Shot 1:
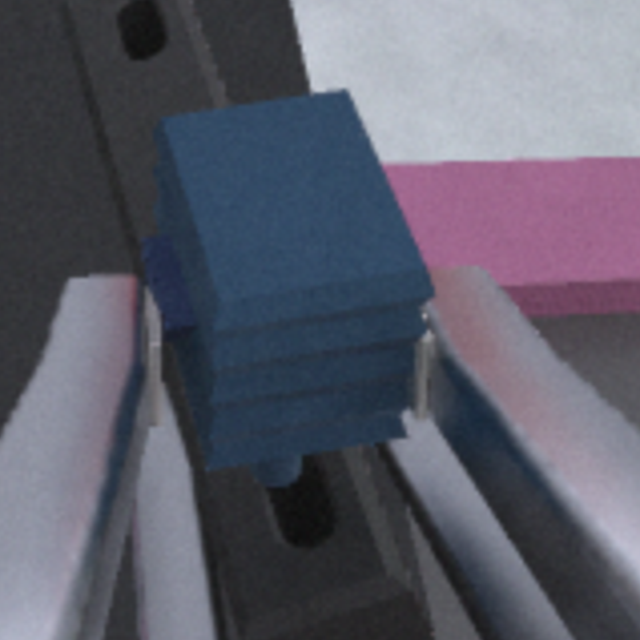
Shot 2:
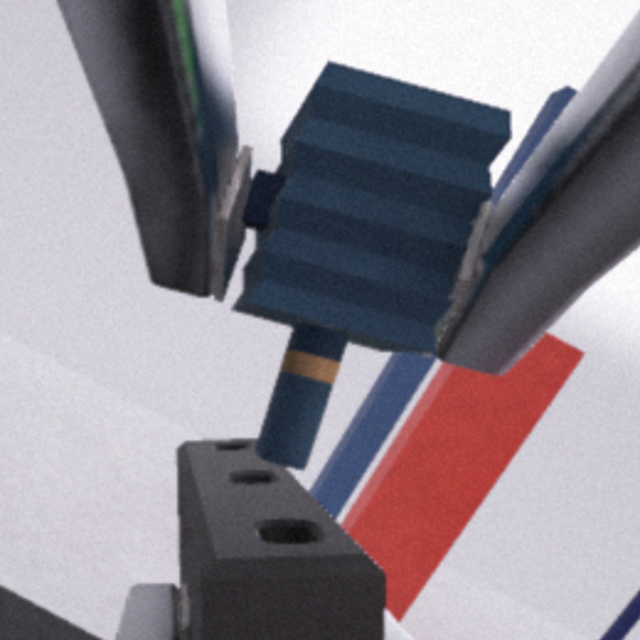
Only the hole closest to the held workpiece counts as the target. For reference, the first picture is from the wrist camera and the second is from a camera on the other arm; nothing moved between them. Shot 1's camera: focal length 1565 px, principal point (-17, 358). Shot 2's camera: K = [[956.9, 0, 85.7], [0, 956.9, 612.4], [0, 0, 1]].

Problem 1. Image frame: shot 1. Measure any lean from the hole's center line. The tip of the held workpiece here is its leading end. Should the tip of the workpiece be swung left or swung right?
It should be swung right.

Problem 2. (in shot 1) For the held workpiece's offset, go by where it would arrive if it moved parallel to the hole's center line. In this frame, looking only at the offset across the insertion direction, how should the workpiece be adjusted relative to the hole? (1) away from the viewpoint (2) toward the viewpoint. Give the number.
2

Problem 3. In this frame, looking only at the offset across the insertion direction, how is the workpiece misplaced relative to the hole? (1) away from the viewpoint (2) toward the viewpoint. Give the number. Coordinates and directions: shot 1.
1

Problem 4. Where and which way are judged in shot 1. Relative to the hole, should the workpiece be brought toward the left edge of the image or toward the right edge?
It should be brought toward the right edge.

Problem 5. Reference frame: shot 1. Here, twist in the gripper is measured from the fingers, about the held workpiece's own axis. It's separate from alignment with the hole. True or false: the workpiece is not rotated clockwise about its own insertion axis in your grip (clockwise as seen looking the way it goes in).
True

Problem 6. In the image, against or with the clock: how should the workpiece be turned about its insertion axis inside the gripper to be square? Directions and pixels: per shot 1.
with the clock
